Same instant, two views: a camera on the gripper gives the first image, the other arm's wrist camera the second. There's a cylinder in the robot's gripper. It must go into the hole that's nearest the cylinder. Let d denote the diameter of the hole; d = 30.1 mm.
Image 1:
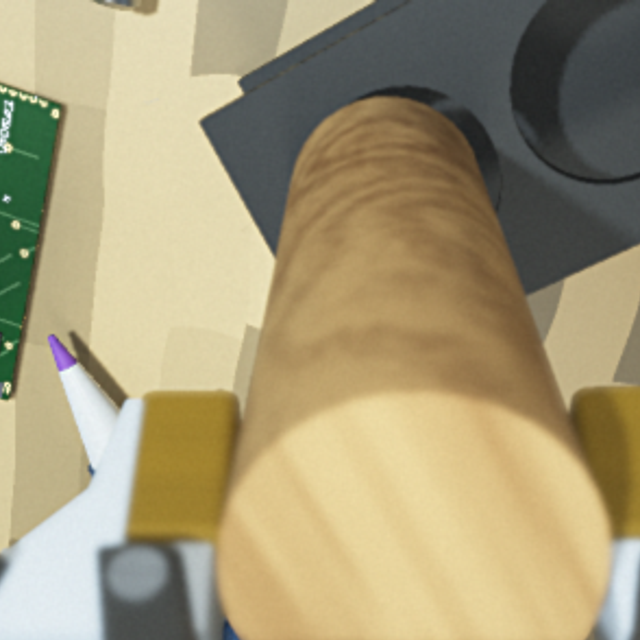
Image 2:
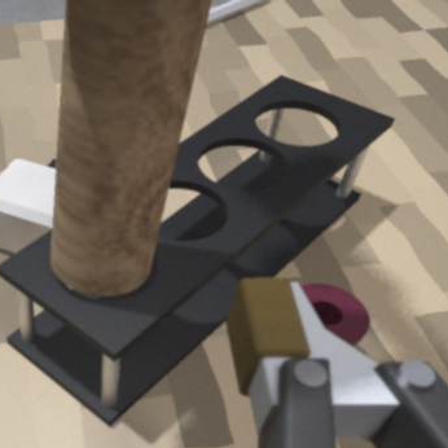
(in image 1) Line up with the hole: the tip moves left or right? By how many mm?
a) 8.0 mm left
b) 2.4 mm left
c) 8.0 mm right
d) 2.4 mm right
d
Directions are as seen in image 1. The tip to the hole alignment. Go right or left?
Right
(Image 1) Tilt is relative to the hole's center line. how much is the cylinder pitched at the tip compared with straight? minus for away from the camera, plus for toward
-2°
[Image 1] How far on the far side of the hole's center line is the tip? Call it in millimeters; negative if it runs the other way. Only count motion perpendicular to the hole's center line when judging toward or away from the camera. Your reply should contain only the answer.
+1.3
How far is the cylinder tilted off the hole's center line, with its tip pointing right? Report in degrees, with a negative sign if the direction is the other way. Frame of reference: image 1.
-5
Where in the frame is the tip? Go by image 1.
(385, 196)
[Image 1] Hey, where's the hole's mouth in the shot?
(403, 187)
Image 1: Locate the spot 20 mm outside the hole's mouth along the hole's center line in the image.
(395, 224)
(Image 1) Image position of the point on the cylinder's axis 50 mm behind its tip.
(393, 308)
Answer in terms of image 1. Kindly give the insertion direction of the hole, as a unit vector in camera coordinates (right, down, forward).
[0.12, -0.51, 0.85]
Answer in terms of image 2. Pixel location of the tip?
(100, 260)
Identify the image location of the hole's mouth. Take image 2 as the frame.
(107, 263)
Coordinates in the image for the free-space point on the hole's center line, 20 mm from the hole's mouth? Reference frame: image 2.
(110, 209)
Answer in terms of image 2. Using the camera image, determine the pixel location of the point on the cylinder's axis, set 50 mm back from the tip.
(124, 95)
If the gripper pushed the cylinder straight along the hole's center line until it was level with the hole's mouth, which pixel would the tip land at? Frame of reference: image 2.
(100, 267)
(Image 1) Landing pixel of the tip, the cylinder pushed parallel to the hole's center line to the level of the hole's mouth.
(386, 192)
